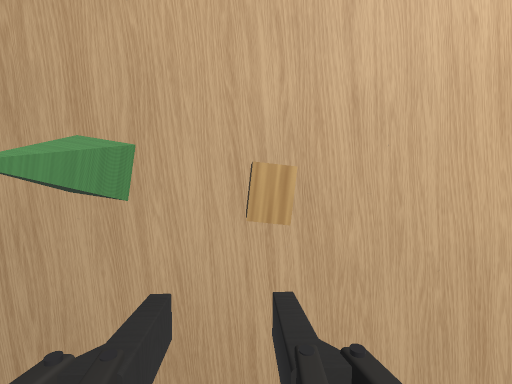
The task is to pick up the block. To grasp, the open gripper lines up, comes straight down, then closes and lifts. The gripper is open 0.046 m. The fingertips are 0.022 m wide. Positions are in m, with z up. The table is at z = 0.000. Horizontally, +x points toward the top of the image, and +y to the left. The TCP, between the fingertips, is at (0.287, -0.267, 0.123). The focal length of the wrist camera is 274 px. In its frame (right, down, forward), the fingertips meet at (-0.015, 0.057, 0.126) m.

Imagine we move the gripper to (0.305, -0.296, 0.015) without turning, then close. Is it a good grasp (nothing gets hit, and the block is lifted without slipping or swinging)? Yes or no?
No
